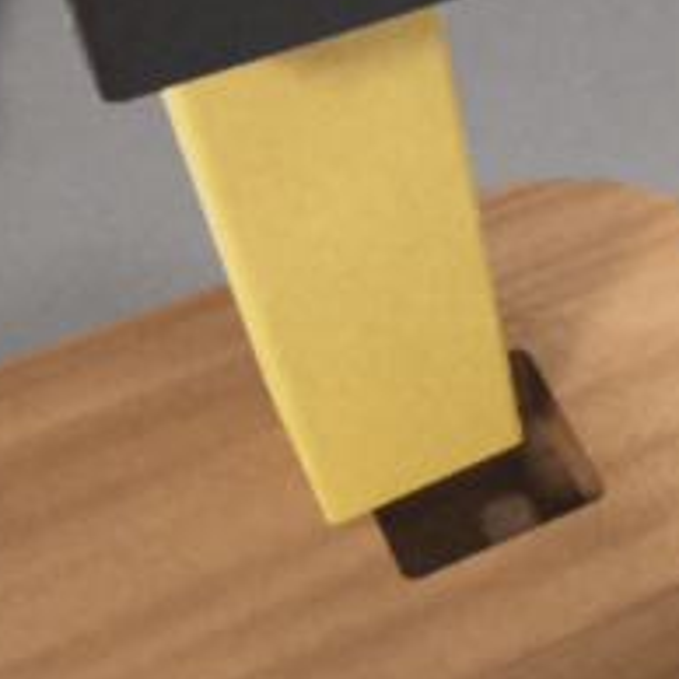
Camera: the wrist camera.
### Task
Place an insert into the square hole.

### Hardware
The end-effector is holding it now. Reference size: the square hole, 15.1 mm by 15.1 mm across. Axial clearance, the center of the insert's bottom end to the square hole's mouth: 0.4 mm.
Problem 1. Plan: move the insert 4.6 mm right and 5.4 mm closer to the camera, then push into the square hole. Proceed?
No. Tilt the insert's tail end 2 deg right, pivoting on its tip. Then make that move, and guide it straight in.

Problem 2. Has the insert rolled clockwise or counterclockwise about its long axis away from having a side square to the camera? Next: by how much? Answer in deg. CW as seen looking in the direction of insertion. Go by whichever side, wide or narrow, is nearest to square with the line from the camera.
8 deg counterclockwise
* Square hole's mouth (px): x=468, y=458
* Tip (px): x=392, y=408
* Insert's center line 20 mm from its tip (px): x=341, y=226
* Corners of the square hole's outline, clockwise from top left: x=330, y=422, x=524, y=344, x=611, y=495, x=406, y=585
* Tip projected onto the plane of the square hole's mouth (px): x=393, y=411
